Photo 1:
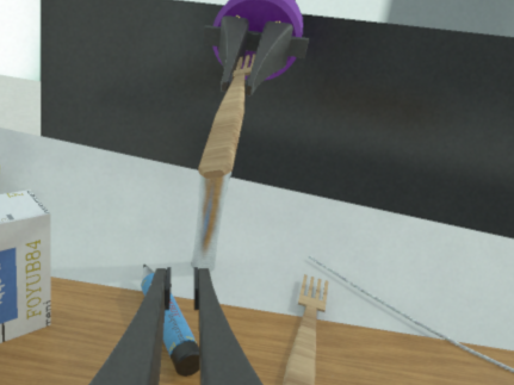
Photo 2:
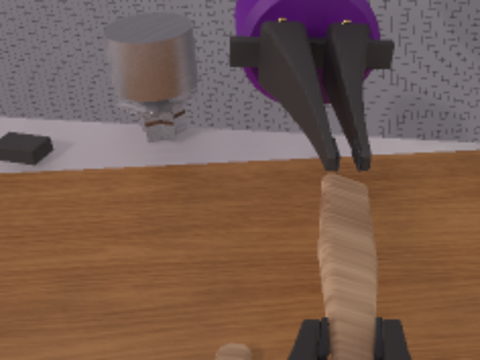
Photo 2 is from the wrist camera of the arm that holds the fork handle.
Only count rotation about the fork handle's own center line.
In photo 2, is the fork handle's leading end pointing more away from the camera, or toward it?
away
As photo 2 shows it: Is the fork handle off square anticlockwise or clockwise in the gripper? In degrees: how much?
clockwise, 20°
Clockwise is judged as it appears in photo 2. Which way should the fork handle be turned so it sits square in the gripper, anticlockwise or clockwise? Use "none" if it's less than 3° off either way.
anticlockwise
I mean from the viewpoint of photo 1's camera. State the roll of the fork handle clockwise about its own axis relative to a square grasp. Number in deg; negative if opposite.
-20
